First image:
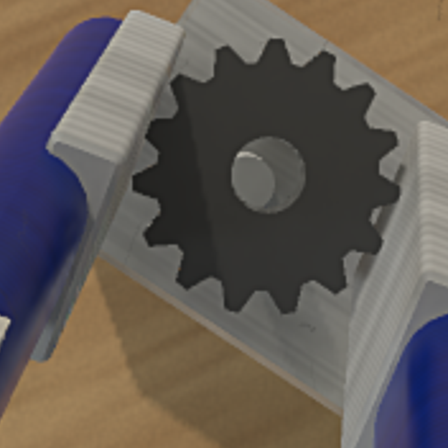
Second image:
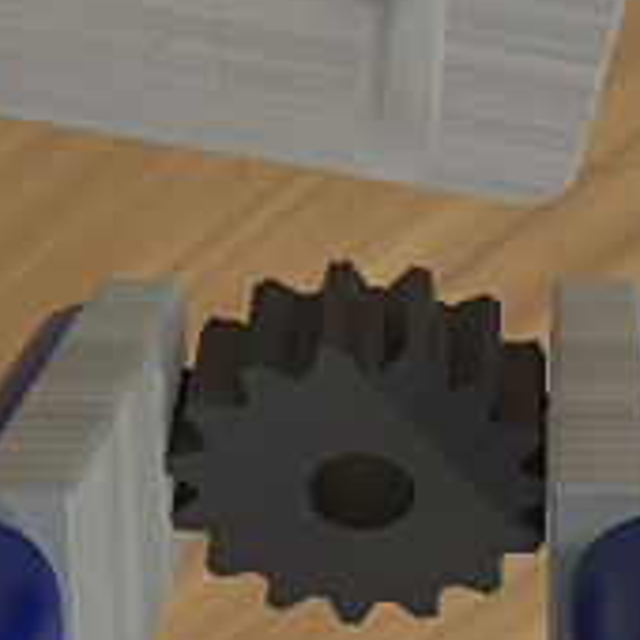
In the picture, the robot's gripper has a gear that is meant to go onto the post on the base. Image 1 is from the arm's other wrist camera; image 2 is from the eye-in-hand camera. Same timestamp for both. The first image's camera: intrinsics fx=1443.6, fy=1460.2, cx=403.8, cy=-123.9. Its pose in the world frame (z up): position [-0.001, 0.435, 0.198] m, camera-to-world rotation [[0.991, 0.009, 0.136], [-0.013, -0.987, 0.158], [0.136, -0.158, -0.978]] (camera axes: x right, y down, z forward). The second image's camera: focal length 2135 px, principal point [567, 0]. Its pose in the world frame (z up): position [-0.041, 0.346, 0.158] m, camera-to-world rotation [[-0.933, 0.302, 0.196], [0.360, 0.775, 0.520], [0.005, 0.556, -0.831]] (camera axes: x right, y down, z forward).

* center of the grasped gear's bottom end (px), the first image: [265, 171]
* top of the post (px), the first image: [247, 184]
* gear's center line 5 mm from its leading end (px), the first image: [267, 173]
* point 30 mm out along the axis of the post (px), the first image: [257, 201]
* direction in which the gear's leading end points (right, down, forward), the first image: [-0.13, 0.16, 0.98]
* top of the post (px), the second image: [393, 149]
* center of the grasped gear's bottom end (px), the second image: [369, 404]
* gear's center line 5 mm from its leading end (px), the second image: [363, 463]
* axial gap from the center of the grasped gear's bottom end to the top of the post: 22.7 mm
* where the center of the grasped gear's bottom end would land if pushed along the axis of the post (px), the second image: [392, 176]
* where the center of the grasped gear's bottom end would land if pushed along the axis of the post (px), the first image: [256, 163]
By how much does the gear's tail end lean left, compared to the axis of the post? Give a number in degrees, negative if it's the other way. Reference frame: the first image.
0
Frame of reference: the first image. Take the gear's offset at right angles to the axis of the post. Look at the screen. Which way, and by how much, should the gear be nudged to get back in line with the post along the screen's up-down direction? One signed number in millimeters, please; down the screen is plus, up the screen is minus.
+2.2 mm
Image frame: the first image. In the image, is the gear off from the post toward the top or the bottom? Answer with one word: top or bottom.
top
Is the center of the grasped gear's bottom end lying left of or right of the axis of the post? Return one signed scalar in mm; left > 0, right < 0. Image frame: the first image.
-1.0
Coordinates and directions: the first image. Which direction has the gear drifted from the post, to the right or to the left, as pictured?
It has drifted to the right.
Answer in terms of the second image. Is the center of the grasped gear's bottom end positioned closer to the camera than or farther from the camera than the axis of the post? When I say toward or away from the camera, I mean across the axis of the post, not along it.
farther
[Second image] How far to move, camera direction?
2.4 mm toward the camera.
